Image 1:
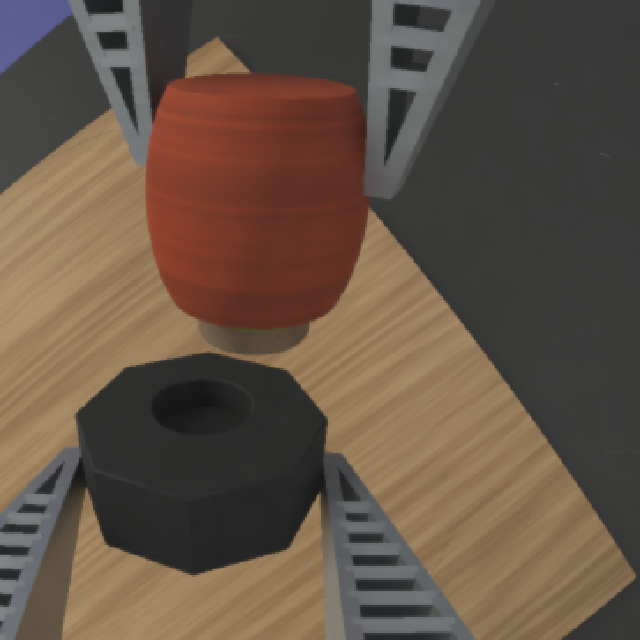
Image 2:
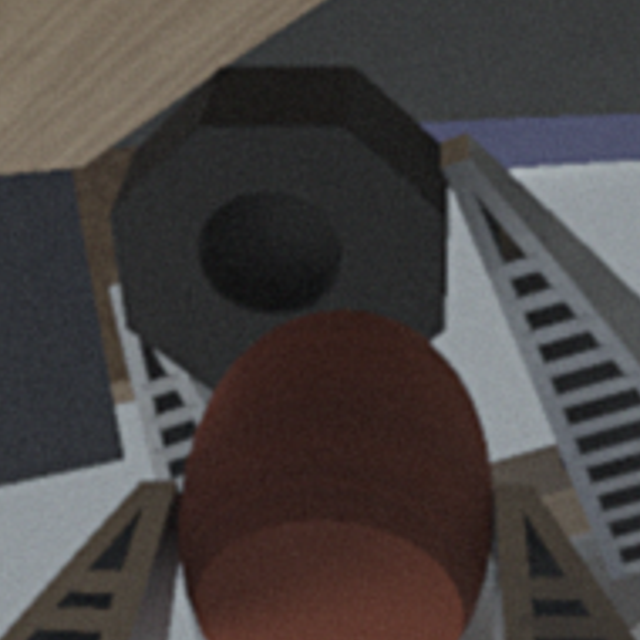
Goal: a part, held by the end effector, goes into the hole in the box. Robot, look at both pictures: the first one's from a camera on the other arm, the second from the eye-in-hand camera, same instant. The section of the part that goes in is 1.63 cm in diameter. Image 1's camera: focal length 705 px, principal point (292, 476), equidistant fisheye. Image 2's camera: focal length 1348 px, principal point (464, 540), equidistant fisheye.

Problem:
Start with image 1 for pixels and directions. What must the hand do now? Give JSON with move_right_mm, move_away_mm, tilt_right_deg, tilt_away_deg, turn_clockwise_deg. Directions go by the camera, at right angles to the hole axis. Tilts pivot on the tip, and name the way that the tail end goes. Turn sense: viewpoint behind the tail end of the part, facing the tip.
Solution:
{"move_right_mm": -8.0, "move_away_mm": 7.0, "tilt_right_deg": 0, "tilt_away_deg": 0, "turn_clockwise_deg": 0}
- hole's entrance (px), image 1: (202, 404)
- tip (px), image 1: (253, 329)
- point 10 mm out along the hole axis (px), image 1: (201, 353)
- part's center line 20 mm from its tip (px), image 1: (257, 200)
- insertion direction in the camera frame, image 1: [-0.05, 0.77, 0.63]
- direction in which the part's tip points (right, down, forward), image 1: [-0.05, 0.77, 0.63]
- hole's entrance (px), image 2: (271, 254)
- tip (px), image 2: (350, 368)
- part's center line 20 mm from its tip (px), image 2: (338, 494)
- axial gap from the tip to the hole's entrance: 18.0 mm
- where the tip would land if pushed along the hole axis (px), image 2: (358, 275)
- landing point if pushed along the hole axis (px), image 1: (250, 428)
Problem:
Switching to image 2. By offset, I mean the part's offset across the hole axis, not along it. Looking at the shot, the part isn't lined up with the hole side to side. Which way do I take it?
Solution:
Left
